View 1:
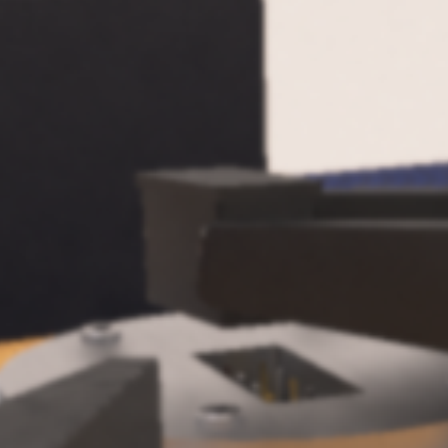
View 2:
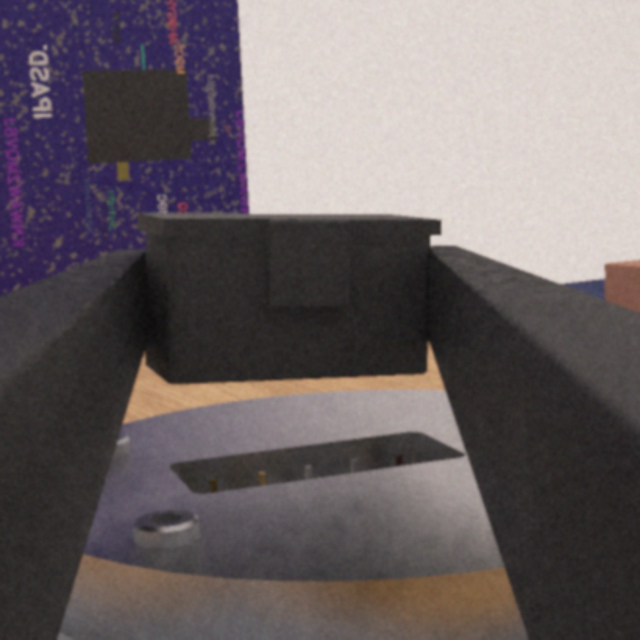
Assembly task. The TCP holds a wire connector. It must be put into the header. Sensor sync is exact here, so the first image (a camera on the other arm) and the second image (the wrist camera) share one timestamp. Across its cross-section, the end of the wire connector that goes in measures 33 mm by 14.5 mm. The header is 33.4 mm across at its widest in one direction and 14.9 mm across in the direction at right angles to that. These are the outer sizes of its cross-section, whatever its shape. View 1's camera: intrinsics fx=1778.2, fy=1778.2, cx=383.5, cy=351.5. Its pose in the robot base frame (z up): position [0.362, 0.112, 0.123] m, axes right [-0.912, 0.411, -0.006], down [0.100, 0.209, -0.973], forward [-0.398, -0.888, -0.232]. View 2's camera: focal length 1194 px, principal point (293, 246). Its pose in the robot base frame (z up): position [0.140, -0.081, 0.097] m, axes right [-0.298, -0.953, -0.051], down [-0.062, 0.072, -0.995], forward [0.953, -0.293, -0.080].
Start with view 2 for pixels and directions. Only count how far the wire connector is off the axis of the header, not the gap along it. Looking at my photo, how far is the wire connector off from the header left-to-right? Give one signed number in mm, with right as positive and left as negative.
-3 mm
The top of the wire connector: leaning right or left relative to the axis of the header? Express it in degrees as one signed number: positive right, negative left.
4
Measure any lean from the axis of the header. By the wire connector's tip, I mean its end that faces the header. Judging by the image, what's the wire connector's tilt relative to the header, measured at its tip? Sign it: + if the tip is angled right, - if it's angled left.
-4°
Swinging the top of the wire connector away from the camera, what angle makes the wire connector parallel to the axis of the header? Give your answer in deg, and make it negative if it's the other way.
-1
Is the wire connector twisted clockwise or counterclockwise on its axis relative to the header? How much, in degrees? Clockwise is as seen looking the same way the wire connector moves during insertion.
0°
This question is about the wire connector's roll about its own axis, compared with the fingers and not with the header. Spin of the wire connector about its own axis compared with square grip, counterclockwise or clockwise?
Counterclockwise
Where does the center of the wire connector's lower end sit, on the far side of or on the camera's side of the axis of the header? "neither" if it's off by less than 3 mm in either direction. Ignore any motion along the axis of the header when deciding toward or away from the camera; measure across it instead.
Far side
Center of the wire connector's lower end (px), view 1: (230, 311)
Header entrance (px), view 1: (274, 372)
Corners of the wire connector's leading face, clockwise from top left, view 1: (145, 302), (237, 294), (323, 320), (222, 330)
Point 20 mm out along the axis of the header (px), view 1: (271, 236)
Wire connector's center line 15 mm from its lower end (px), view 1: (225, 205)
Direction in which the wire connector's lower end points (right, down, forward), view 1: [0.03, 0.99, 0.17]
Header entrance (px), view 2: (316, 460)
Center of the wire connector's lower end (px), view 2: (285, 369)
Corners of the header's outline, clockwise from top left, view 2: (165, 463), (418, 430), (470, 456), (195, 495)
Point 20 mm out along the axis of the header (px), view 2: (307, 294)
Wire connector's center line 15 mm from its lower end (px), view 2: (287, 249)
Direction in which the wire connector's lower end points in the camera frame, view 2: [-0.02, 1.00, 0.07]
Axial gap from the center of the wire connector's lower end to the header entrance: 10 mm
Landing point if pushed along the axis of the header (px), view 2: (289, 448)
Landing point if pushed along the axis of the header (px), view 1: (232, 379)
